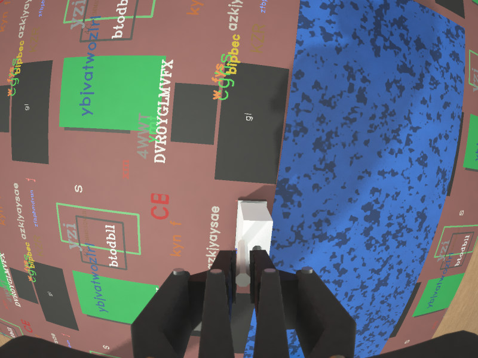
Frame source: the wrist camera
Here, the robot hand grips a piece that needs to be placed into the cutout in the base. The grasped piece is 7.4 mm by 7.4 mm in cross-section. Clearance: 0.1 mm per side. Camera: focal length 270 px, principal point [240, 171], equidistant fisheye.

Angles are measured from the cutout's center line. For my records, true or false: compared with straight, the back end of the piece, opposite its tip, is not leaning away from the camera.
True
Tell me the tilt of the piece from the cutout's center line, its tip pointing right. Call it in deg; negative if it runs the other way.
1
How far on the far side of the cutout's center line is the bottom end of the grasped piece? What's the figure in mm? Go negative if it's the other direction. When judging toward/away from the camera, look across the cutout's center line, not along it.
-8.8
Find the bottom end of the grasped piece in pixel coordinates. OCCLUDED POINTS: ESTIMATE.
[242, 244]
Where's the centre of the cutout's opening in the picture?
[257, 249]
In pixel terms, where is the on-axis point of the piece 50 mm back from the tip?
[242, 264]
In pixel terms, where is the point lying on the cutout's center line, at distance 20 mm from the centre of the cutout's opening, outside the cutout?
[260, 262]
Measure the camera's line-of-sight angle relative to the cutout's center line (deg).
30°
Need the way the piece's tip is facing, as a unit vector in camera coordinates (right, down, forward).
[0.00, 0.02, 1.00]
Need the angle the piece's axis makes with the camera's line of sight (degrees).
14°
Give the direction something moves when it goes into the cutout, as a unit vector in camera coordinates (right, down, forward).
[-0.06, -0.21, 0.98]
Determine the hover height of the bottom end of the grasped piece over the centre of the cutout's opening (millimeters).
2.3 mm
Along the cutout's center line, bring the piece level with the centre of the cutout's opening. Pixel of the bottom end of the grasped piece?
[242, 242]
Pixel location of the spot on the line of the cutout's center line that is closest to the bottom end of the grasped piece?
[257, 251]
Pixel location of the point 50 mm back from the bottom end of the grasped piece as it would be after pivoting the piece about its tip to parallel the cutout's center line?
[248, 281]
